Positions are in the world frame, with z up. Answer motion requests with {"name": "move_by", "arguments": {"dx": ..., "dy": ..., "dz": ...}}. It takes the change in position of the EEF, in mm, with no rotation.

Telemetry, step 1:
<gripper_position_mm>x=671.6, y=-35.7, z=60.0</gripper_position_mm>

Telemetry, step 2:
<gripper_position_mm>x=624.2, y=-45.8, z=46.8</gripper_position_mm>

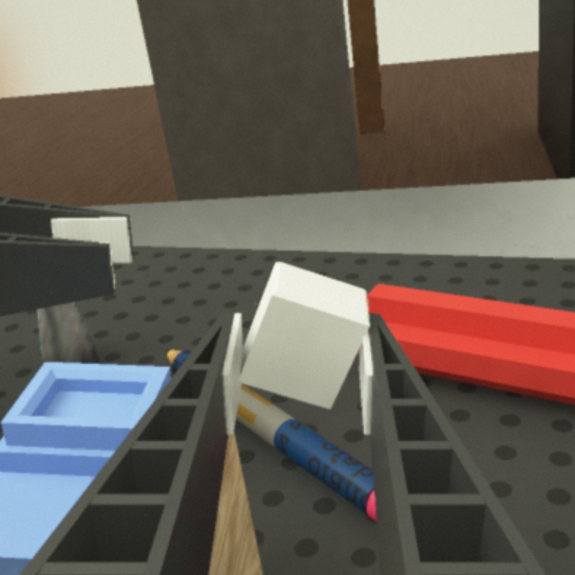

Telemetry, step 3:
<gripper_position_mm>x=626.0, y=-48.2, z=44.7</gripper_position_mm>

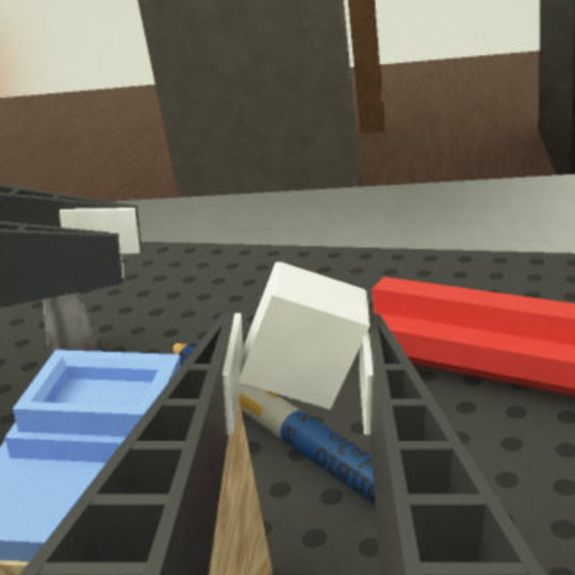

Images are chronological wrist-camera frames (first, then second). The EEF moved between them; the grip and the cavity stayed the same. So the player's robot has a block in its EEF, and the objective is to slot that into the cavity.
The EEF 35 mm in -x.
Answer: {"name": "move_by", "arguments": {"dx": -35.0, "dy": 0.0, "dz": 0.0}}
